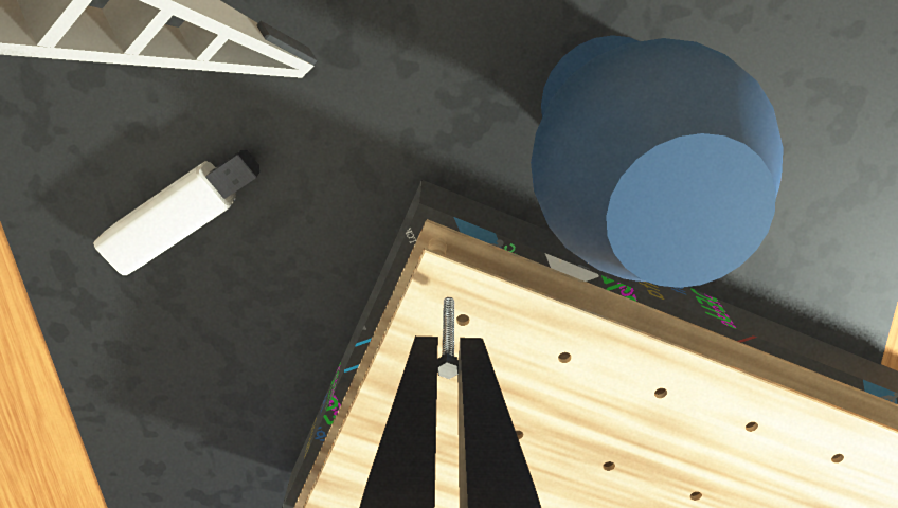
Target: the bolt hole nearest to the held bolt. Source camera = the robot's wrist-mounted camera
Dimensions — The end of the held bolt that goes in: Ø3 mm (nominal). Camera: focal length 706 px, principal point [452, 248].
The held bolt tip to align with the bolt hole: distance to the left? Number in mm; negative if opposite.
-3.6
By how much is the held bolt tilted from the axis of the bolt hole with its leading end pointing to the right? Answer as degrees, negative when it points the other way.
0
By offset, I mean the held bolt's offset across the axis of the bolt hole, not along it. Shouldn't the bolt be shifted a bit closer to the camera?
No
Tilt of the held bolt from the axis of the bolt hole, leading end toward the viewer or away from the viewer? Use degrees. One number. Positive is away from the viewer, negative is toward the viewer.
-3
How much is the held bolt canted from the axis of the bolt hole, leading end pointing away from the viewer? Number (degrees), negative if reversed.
-3
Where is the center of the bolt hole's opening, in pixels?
[462, 320]
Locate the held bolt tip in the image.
[448, 301]
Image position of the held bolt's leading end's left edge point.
[443, 301]
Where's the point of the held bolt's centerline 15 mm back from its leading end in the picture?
[448, 336]
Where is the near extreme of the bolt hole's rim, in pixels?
[462, 314]
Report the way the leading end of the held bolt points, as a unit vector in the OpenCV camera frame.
[0.00, -0.50, 0.87]
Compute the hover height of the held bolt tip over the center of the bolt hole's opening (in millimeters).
3.7
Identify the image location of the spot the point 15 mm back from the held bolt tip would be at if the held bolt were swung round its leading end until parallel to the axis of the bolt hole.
[448, 334]
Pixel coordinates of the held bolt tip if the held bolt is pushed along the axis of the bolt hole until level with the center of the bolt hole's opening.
[448, 293]
